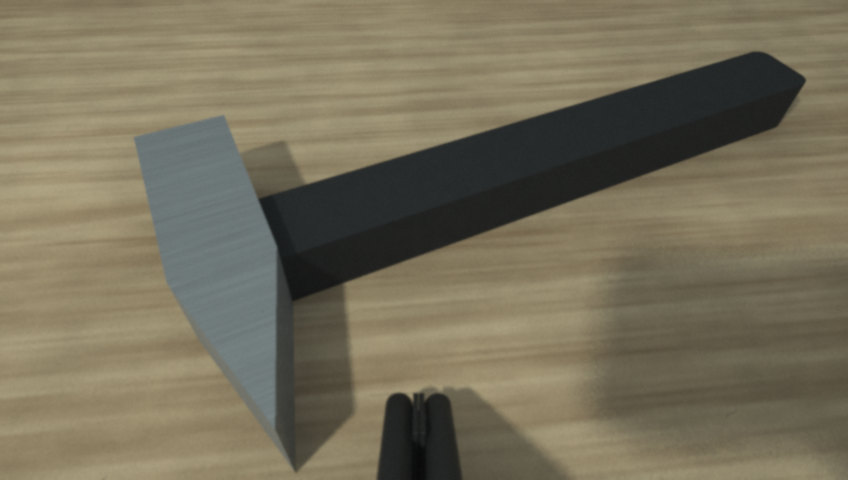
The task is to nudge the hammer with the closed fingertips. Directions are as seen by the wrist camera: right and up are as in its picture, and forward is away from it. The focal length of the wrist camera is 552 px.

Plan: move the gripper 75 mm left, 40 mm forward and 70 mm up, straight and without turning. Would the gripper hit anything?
Yes.

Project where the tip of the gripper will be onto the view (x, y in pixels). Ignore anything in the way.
(191, 174)

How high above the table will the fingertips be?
23 mm
